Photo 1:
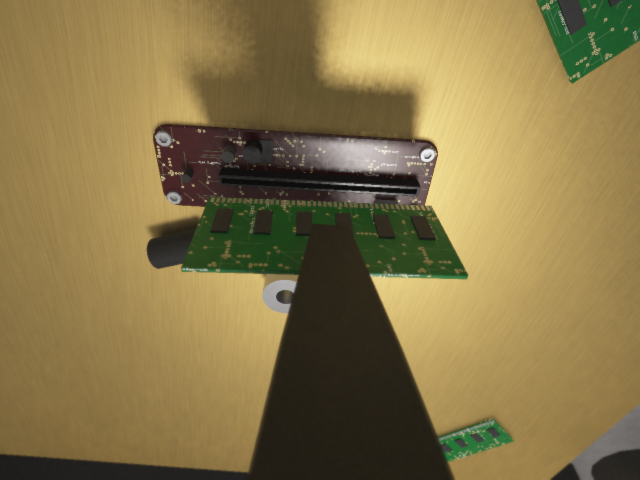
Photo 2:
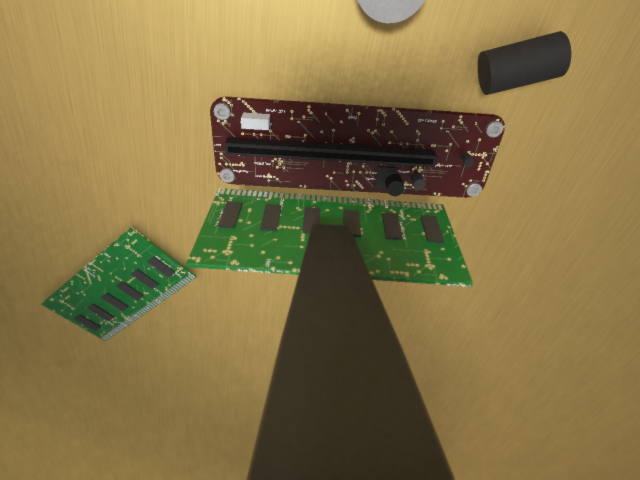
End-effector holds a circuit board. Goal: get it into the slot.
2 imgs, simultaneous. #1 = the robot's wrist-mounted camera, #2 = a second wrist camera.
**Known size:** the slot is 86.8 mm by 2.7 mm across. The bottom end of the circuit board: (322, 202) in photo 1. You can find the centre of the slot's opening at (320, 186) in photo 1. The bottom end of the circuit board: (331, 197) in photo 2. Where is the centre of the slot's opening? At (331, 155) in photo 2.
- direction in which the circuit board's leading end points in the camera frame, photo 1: [-0.04, -0.57, 0.82]
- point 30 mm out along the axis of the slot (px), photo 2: (333, 191)
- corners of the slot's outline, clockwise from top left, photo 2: (230, 146), (431, 158), (430, 164), (230, 152)
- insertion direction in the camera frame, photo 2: [0.00, -0.60, 0.80]
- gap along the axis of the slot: 24 mm
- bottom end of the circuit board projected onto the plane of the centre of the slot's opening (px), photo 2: (329, 168)
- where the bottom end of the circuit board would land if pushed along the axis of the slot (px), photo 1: (321, 173)
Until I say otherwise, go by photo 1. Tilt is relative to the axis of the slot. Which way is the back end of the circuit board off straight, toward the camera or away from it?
Toward the camera, by 1.9°.
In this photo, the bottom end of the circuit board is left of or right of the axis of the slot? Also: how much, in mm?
right, 1 mm
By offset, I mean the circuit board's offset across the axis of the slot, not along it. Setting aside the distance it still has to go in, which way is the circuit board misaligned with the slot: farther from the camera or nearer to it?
Nearer
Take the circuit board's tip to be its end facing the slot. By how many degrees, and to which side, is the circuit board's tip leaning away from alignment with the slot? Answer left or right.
1.9 degrees, left
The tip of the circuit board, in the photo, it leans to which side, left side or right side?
left
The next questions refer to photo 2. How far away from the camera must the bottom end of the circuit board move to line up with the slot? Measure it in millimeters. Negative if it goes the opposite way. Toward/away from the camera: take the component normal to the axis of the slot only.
-6
